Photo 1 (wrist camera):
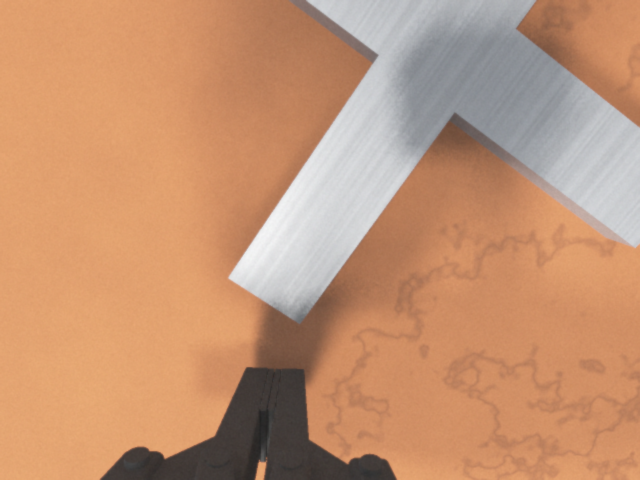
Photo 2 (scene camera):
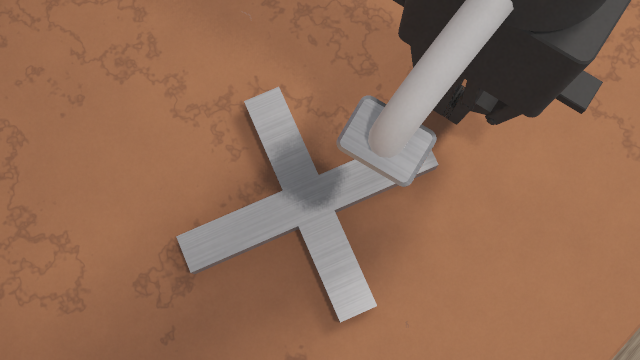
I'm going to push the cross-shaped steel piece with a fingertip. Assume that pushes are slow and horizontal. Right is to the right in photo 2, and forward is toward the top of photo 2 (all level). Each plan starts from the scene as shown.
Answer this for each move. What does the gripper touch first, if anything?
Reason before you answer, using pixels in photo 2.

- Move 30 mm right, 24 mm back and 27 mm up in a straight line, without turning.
Path of the gripper's tip: [451, 107] to [519, 135]
Height above the table: 7 mm to 34 mm
Nothing is in the way.
Answer: Nothing

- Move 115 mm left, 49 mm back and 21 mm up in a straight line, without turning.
Path of the gripper's tip: [451, 107] to [244, 184]
Height above the table: 7 mm to 28 mm
After 19 mm, a finger hits the cross-shaped steel piece at [421, 131].
Answer: The cross-shaped steel piece

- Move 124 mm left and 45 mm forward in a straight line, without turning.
Path of the gripper's tip: [451, 107] to [236, 35]
Height above the table: 7 mm to 7 mm
Nothing is in the way.
Answer: Nothing

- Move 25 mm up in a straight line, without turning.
Path of the gripper's tip: [451, 107] to [459, 93]
Height above the table: 7 mm to 32 mm
Nothing is in the way.
Answer: Nothing
